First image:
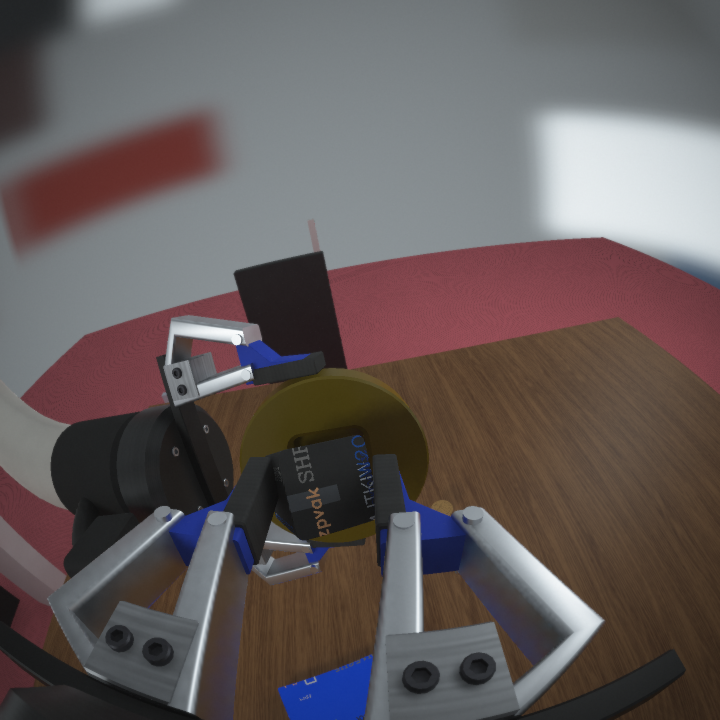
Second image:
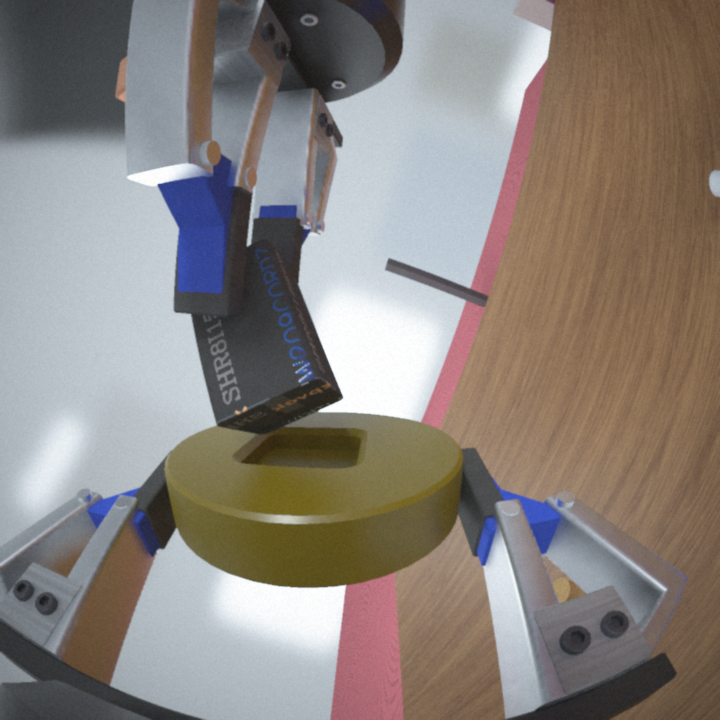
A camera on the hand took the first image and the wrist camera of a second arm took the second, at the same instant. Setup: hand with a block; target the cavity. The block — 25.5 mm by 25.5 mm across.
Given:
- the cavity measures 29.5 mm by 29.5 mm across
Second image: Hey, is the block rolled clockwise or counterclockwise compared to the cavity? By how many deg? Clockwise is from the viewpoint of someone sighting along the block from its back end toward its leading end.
1.4° clockwise

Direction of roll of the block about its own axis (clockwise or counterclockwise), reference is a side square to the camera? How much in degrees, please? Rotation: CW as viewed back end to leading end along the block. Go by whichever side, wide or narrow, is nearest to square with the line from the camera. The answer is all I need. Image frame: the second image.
17.5° clockwise

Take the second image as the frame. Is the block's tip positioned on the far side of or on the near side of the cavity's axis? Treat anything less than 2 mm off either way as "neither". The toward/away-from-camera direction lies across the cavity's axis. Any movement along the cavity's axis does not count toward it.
near side

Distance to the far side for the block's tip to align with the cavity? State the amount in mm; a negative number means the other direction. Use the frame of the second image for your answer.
11

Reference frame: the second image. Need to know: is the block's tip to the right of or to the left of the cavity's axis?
left

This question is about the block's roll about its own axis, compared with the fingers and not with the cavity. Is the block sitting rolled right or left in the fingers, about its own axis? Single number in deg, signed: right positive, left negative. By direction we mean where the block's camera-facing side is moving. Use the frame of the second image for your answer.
11.7

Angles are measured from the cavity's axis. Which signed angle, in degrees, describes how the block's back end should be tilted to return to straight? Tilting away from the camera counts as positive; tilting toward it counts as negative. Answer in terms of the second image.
-28.1°

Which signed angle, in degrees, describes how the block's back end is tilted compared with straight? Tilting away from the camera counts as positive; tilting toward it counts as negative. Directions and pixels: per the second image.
+28.1°
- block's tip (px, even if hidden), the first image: (301, 482)
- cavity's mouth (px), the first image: (332, 466)
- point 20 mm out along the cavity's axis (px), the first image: (333, 491)
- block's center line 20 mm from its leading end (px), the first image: (314, 484)
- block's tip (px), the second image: (285, 411)
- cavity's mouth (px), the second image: (305, 444)
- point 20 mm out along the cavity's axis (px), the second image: (301, 371)
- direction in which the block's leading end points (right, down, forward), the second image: [0.38, 0.87, -0.32]
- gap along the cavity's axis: 12 mm
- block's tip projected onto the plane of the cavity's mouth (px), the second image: (288, 459)
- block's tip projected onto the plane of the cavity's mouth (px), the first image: (303, 468)

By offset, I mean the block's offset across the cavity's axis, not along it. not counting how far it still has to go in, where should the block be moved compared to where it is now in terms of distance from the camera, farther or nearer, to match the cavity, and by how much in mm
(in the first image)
nearer, 2 mm

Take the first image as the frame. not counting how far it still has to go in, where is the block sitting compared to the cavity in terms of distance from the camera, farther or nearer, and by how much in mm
farther, 2 mm
